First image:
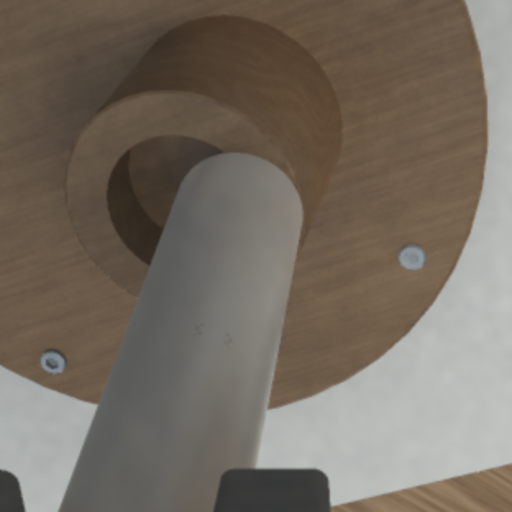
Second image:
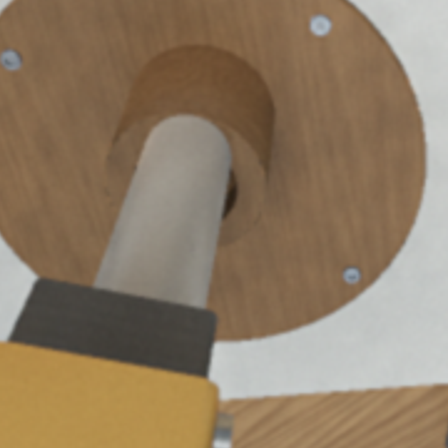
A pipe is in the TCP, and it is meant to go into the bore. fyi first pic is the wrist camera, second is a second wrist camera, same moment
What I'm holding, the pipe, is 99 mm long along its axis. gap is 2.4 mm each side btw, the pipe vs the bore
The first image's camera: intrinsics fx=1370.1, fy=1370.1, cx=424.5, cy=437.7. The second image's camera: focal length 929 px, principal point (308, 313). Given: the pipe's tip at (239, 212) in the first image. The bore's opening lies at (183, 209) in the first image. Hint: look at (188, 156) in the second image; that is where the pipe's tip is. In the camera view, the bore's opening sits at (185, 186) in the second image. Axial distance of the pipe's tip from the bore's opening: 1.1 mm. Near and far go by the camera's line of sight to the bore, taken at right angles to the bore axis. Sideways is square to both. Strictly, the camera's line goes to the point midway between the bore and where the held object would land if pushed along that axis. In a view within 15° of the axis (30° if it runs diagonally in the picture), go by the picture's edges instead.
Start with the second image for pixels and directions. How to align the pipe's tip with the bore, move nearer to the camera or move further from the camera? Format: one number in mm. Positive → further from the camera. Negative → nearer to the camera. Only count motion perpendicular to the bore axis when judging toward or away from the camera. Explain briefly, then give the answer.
The second image: tip at (188, 156), bore at (185, 186)
The first image: tip at (239, 212), bore at (183, 209)
Let g be the gap along the axis, d the offset away from the second image's camera, and s the offset to the right in the second image
s ≈ -0.9 mm
In the second image it looks -6.5 mm out along the axis: 0.56 g + 0.83 d = -6.5
In the first image it looks 6.9 mm across the axis (right is positive): -0.86 d + 0.51 s = 6.9
Solving: g = 1.1 mm, d = -8.6 mm
Answer: 8.6
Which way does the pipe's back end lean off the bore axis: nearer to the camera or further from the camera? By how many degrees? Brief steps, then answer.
If it were straight, the pipe would be seen about 32° from end-on
It's seen about 26° from end-on
Its back end leans 32 - 26 = 6° nearer to the camera, so its tip points further from the camera
Answer: 6° nearer
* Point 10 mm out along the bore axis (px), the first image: (165, 240)
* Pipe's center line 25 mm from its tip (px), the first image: (216, 295)
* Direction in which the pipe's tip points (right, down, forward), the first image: [0.01, -0.57, 0.82]
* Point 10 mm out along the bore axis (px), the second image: (179, 212)
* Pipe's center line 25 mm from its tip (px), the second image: (173, 212)
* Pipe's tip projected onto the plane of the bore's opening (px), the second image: (188, 153)
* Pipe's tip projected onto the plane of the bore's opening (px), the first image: (241, 208)
